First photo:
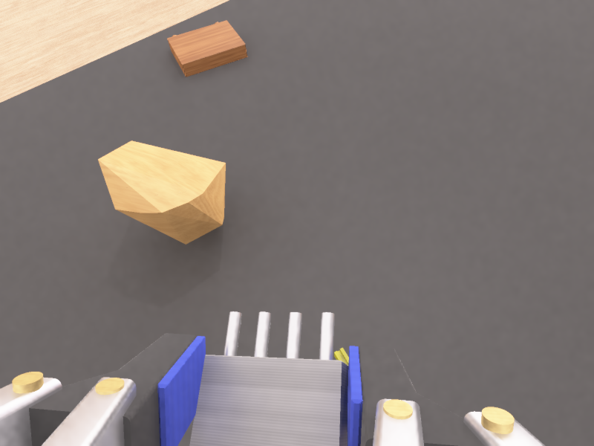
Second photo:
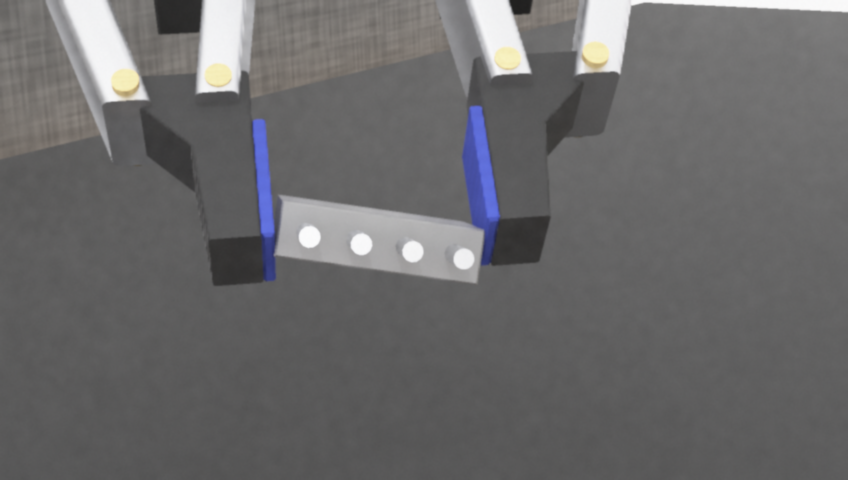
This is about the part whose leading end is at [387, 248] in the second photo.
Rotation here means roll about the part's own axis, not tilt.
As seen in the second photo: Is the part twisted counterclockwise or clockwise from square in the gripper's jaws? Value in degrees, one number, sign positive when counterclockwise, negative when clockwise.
-12.2
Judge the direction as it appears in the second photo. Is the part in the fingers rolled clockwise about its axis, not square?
yes
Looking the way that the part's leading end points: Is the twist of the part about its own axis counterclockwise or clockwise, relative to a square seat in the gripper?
counterclockwise
